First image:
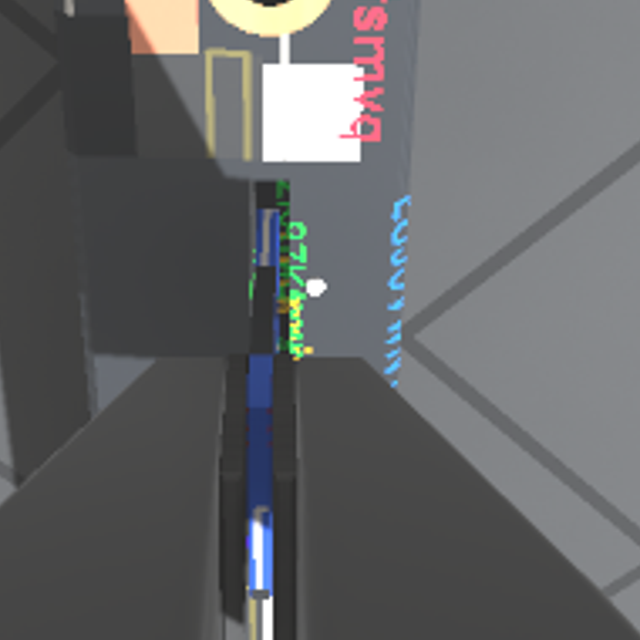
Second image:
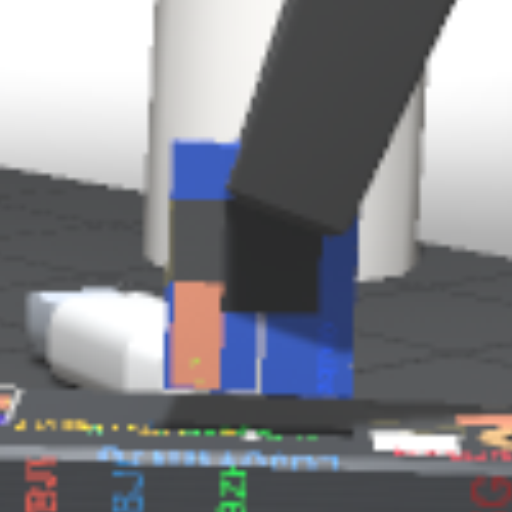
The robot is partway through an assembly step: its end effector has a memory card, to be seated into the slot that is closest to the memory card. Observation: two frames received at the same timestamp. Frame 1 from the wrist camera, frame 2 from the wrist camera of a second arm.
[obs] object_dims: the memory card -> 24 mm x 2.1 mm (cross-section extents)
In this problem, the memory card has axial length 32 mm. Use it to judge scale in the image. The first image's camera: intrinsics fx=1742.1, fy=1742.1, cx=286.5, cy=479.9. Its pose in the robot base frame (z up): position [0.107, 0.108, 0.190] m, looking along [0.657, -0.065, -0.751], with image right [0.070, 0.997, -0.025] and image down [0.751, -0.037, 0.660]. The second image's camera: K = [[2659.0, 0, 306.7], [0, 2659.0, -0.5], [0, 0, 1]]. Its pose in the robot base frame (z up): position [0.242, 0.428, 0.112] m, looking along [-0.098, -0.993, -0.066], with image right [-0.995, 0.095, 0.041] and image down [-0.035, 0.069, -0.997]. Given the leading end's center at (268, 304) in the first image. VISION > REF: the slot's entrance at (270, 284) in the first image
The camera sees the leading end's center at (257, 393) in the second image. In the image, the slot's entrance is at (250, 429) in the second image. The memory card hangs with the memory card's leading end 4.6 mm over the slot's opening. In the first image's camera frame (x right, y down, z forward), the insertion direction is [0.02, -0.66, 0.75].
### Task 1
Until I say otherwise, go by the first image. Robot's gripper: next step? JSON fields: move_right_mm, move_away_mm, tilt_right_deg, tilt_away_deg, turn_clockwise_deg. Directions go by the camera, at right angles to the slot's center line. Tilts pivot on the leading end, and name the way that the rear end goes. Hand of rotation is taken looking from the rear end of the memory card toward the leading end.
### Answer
{"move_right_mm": 0.0, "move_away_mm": 0.7, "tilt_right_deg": 0, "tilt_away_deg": 0, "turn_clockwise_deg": 0}
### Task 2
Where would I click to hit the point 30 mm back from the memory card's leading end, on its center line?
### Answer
(260, 493)
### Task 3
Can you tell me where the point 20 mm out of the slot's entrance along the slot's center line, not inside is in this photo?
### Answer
(263, 400)
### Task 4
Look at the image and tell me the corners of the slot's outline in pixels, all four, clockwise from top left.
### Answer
(249, 179), (290, 180), (288, 380), (251, 379)
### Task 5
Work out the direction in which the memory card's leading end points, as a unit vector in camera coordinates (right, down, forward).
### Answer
[0.02, -0.66, 0.75]
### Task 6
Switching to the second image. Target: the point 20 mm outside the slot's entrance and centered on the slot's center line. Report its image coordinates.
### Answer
(257, 273)
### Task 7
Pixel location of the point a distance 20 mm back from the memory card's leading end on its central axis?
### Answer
(263, 237)
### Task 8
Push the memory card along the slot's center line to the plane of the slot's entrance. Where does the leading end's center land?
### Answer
(256, 429)
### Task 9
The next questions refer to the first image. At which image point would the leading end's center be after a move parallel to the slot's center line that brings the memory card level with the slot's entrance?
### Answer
(270, 279)
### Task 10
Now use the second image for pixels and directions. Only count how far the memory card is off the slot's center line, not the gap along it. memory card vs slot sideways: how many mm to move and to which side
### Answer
0.7 mm, left
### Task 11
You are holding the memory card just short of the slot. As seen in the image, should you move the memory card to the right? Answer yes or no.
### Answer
No
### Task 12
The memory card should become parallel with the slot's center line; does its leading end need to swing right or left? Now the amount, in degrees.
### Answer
0°
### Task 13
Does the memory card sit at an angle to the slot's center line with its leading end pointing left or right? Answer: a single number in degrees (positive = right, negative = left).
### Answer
0
